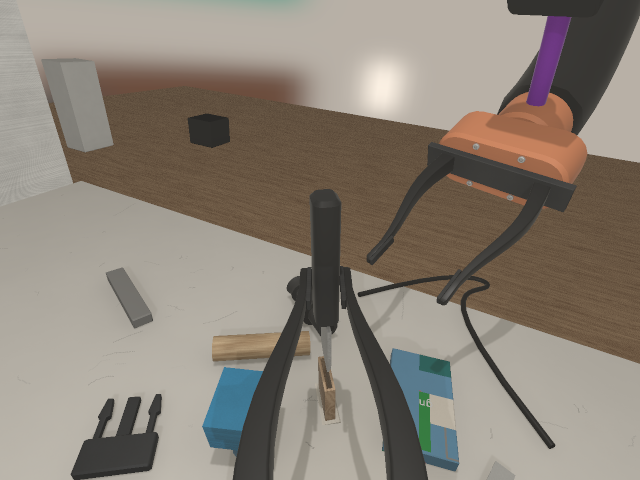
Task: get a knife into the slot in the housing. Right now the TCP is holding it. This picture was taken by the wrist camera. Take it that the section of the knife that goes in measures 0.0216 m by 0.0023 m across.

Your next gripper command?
It's lined up and straight, so push it straight in.
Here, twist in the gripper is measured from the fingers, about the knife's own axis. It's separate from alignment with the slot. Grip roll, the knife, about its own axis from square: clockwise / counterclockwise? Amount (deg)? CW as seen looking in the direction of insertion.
counterclockwise, 10 deg
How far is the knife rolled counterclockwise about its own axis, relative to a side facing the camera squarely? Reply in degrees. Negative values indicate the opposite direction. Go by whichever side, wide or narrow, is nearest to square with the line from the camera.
+10
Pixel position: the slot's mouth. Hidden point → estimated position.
(326, 372)
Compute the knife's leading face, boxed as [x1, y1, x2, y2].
[323, 353, 329, 372]
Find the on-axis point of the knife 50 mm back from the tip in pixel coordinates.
(325, 301)
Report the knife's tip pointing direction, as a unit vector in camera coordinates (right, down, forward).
[0.01, 0.85, 0.53]
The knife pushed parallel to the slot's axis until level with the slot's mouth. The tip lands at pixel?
(326, 372)
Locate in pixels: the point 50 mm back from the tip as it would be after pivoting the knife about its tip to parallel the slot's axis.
(325, 301)
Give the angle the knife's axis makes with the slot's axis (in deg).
0 deg
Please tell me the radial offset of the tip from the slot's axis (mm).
0.2 mm
